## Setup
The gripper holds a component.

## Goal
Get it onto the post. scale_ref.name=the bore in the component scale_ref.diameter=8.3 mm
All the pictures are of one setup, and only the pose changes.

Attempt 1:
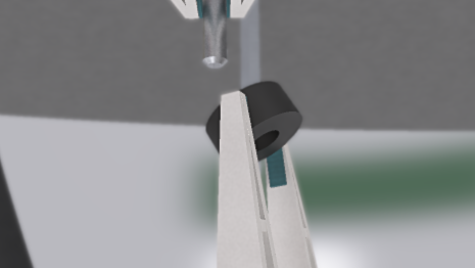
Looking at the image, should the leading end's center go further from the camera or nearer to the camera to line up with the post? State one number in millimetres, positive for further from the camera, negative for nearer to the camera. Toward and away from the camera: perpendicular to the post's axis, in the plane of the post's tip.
-2
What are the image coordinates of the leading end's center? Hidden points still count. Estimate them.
x=243, y=110

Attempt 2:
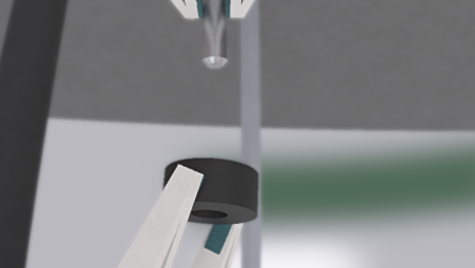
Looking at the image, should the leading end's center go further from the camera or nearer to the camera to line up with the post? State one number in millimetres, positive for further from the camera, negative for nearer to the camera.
2
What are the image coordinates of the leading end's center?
x=211, y=172

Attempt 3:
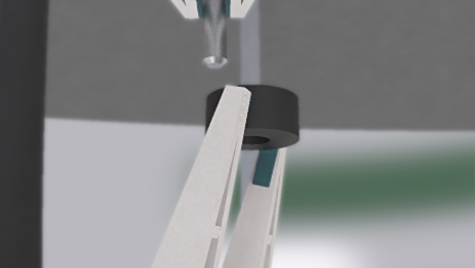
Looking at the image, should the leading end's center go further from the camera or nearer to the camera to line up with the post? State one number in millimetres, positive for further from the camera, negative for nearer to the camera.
5
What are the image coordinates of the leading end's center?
x=252, y=99

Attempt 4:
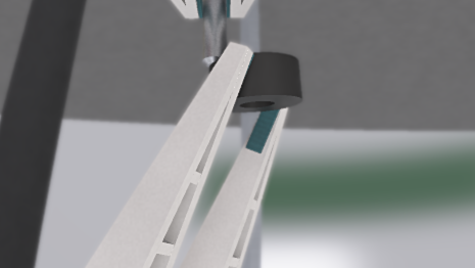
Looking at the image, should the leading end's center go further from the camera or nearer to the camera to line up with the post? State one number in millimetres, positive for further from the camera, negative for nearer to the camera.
4
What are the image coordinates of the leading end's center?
x=253, y=64

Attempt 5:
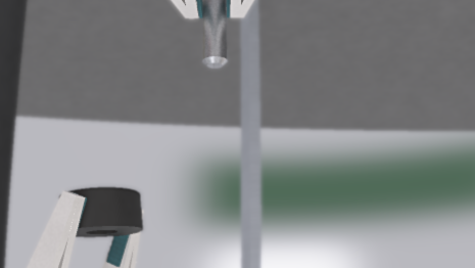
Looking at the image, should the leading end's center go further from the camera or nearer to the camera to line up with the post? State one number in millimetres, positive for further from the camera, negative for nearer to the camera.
-19
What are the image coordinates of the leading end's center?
x=99, y=195

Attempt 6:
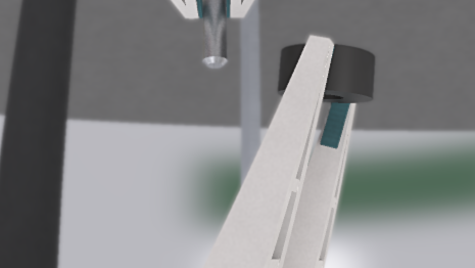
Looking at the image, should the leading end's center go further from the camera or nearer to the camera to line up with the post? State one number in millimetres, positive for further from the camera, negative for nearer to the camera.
11
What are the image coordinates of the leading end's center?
x=328, y=53
